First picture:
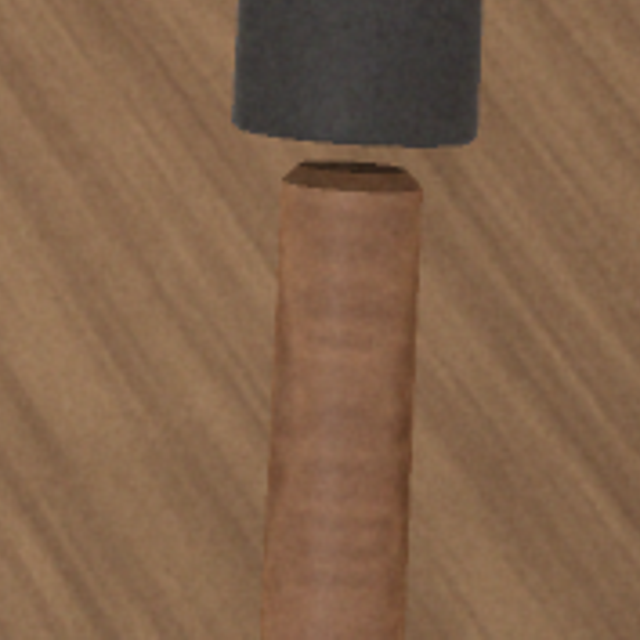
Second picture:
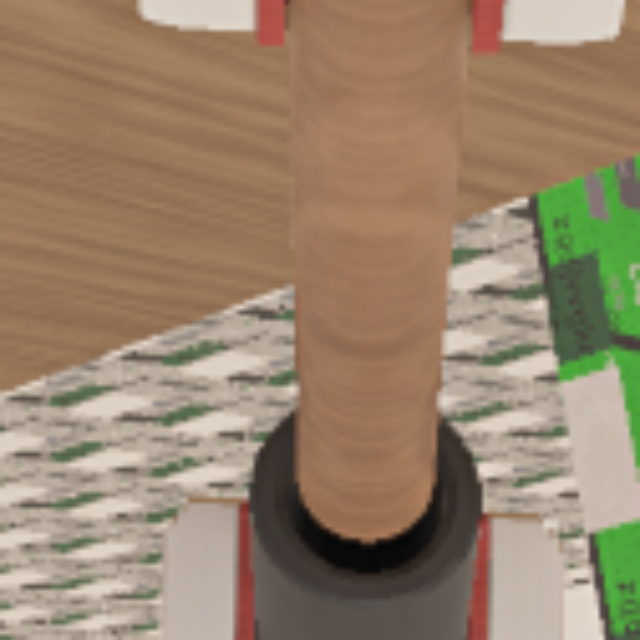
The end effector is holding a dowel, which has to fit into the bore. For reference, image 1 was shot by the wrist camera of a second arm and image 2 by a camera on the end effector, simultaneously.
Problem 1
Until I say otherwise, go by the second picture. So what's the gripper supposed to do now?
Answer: It's lined up and straight, so push it straight in.
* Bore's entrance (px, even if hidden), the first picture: [353, 134]
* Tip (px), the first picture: [352, 167]
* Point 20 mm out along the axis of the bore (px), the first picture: [338, 474]
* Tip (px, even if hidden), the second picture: [365, 481]
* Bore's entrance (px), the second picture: [365, 493]
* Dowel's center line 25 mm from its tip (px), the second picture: [370, 307]
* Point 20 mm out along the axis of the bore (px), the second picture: [370, 360]
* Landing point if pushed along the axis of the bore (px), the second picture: [365, 493]
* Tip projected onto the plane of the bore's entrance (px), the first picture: [354, 134]
